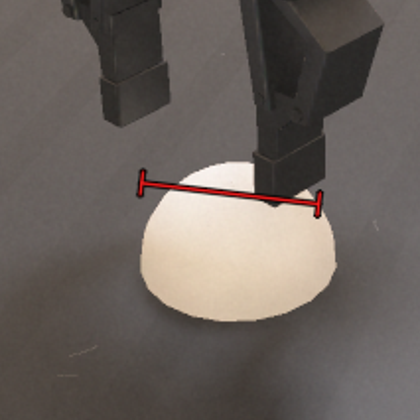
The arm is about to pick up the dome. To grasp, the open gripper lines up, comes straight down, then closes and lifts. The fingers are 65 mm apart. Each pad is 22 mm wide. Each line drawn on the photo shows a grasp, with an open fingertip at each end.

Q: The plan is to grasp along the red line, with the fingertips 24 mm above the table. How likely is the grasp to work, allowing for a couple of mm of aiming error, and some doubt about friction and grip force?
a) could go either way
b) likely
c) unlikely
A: c
